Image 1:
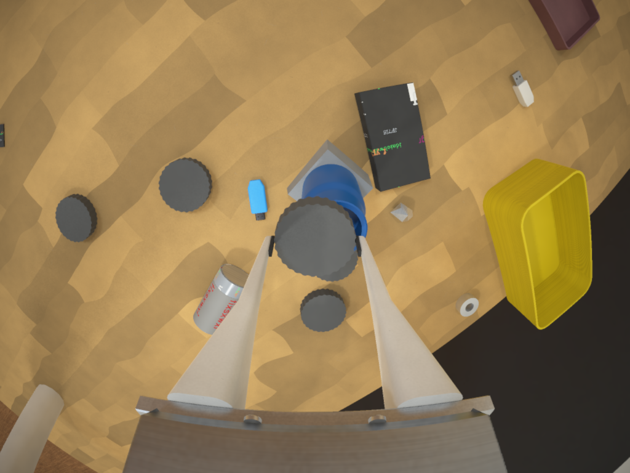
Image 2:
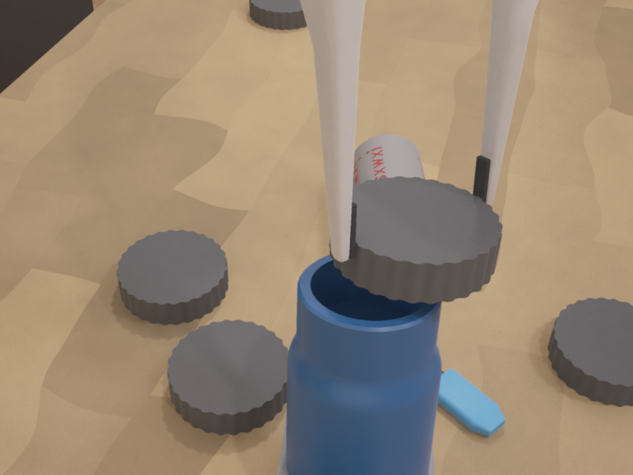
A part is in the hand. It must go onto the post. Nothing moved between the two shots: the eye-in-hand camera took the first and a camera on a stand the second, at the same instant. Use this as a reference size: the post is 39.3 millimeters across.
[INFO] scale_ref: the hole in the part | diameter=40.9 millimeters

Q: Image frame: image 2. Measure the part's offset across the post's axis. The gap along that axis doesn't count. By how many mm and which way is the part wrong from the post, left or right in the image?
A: 10.5 mm right

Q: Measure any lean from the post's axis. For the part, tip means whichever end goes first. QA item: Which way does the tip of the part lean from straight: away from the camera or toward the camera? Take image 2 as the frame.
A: The tip leans 2° away from the camera.

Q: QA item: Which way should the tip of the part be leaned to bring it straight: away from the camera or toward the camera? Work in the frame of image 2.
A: The tip should be leaned 2° toward the camera.

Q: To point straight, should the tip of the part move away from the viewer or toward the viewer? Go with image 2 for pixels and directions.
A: toward

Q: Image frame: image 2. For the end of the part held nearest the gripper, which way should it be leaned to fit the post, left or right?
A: left

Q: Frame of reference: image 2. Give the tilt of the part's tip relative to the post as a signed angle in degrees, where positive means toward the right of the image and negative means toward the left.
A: -2°

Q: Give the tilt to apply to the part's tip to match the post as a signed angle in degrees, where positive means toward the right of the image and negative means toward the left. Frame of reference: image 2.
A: +2°

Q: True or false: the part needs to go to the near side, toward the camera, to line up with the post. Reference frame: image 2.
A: True

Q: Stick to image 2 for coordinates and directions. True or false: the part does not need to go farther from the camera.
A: True
